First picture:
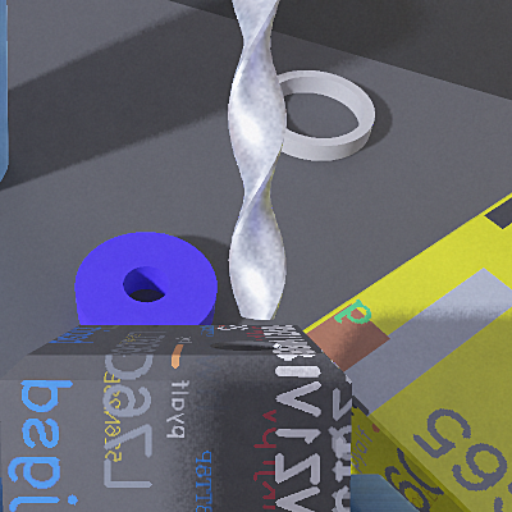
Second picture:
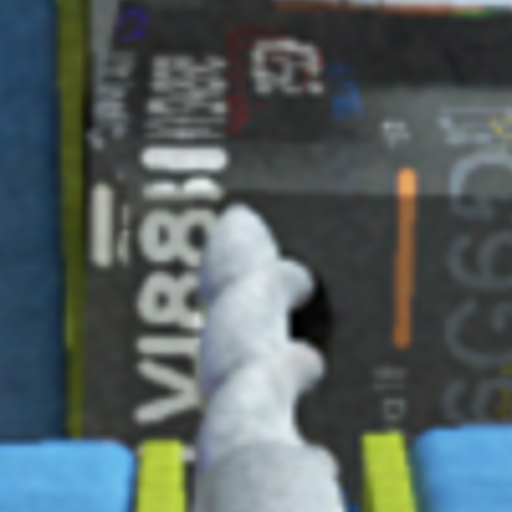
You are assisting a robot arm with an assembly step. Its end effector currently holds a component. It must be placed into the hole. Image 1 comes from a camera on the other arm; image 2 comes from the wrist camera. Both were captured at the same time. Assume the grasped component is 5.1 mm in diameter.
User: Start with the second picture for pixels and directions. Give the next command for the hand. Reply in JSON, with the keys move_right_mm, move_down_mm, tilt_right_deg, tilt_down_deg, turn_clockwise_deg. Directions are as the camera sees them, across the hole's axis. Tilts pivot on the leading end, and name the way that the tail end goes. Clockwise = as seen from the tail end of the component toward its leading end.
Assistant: {"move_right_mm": 0.8, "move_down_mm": 3.9, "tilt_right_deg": 0, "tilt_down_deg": 0, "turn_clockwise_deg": 0}
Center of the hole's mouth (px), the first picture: (245, 345)
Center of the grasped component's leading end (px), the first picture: (257, 317)
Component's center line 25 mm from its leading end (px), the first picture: (257, 30)
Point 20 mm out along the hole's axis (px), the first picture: (246, 132)
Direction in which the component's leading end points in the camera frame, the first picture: [0.01, 0.99, 0.10]
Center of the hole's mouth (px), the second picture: (268, 323)
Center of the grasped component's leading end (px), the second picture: (252, 258)
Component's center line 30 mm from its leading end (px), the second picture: (264, 466)
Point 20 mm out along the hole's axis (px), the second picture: (275, 457)
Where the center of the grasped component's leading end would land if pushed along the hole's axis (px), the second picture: (251, 242)
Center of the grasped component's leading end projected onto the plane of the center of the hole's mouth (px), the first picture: (257, 351)

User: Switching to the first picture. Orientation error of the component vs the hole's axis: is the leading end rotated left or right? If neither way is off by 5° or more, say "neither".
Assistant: neither

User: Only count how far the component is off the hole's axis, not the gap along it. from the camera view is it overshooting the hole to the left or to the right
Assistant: to the right

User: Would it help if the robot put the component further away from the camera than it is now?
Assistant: Yes

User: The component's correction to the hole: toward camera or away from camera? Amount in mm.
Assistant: Away from camera, 4 mm.
